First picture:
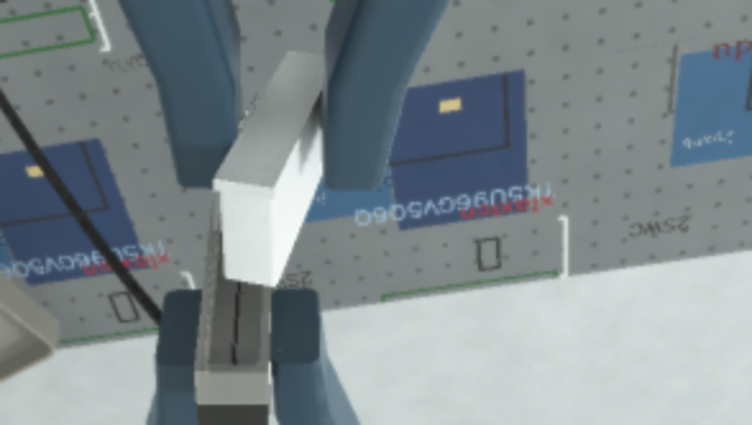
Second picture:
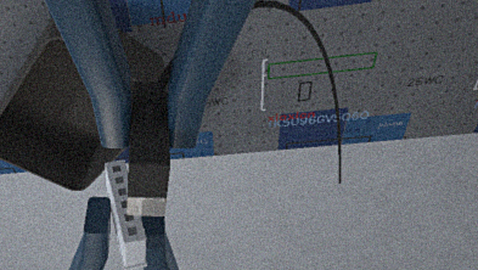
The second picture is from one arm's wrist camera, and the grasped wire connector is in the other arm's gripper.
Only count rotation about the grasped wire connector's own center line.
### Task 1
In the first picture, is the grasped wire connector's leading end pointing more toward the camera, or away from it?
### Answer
away
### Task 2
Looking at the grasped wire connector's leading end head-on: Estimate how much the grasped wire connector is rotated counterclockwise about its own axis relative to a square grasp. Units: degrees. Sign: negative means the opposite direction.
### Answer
15.1
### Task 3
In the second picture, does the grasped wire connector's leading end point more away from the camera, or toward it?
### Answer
toward
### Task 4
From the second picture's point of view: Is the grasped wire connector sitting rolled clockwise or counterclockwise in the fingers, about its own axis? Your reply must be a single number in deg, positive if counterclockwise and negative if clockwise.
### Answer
15.1
